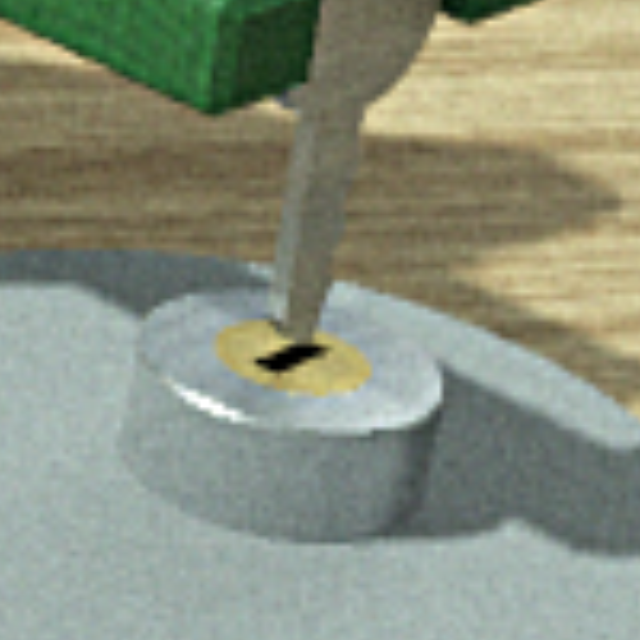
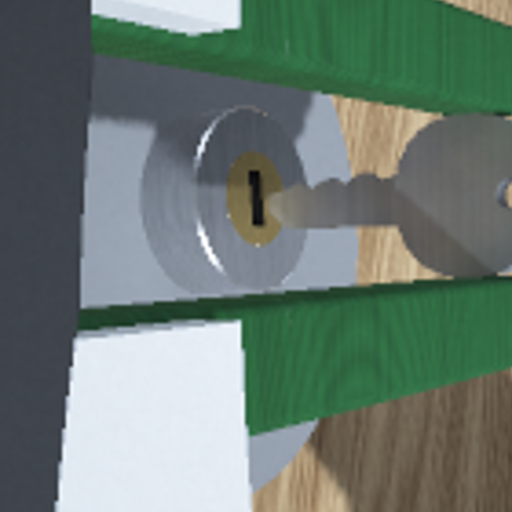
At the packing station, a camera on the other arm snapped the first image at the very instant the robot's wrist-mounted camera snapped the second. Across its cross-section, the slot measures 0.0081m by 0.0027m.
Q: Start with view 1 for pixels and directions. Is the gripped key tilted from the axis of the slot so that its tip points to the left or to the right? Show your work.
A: Tip at [297, 337]
20 mm back along its center line: [334, 119]
If it were straight, that would be at [342, 115]
The difference has a component of 7.1 px to the left
At about 12.64 px/mm, that's 7.1 / 12.64 = 0.6 mm
Its tail end leans asin(0.6 / 20) = 2° that way, so its tip points to the right
Answer: Right
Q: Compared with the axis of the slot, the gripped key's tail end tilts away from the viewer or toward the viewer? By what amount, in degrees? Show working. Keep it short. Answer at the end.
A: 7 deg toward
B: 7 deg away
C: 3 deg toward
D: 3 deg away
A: Tip at [297, 337]
20 mm back along its center line: [334, 119]
If it were straight, that would be at [342, 115]
The difference has a component of 4.9 px toward the viewer
At about 4.26 px/mm, that's 4.9 / 4.26 = 1.2 mm
Its tail end leans asin(1.2 / 20) = 3° that way, so its tip points away from the viewer
Answer: C
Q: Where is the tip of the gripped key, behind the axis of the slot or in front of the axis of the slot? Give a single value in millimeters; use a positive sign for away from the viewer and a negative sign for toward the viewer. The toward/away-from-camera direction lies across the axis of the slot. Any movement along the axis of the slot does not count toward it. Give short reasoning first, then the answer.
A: View 1: tip at [297, 337], slot at [291, 357]
View 2: tip at [272, 202], slot at [256, 198]
Let g be the gap along the axis, d the offset away from view 1's camera, and s the offset to the right in view 1
s ≈ 0.1 mm
In view 1 it looks 1.7 mm out along the axis: 0.91 g + 0.42 d = 1.7
In view 2 it looks 0.9 mm across the axis (down is positive): -0.89 d - 0.46 s = 0.9
Solving: g = 2.4 mm, d = -1.1 mm
Answer: -1.1
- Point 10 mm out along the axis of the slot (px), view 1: [313, 249]
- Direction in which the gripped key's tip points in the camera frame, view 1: [-0.09, 0.90, 0.41]
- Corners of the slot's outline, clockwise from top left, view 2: [248, 169], [259, 169], [264, 226], [253, 227]
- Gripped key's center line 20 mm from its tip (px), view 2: [395, 198]
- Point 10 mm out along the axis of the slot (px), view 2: [313, 191]
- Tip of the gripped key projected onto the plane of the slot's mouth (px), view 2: [259, 204]
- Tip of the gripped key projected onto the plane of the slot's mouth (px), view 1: [292, 362]
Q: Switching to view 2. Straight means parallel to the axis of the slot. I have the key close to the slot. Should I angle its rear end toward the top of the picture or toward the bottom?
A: Top
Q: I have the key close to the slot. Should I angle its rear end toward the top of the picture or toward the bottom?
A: Top
